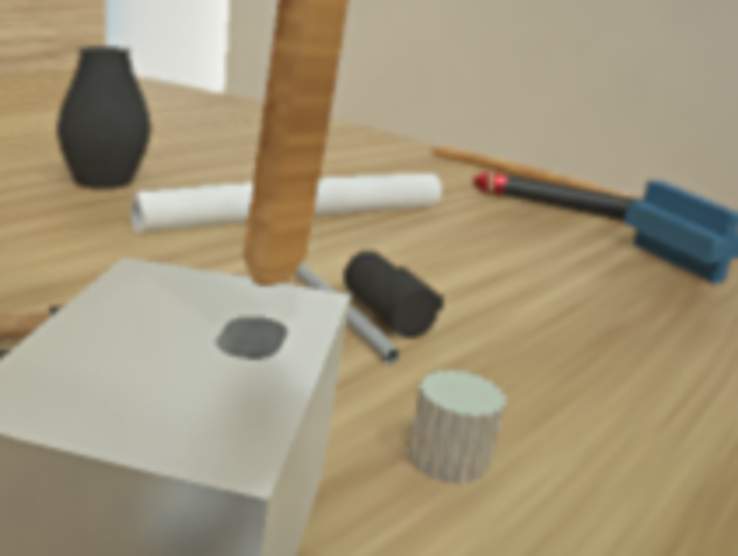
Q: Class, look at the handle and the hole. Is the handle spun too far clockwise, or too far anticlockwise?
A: clockwise

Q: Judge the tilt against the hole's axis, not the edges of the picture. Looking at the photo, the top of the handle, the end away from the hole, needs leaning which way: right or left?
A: left

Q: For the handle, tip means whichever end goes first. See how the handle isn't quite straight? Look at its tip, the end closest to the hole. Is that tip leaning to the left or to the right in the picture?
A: Left

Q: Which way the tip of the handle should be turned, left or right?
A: It should be turned to the right.

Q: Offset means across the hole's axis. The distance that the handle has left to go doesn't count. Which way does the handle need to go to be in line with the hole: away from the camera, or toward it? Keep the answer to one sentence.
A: It needs to go toward the camera.

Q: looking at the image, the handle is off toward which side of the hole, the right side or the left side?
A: the right side

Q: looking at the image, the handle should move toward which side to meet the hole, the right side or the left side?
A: the left side
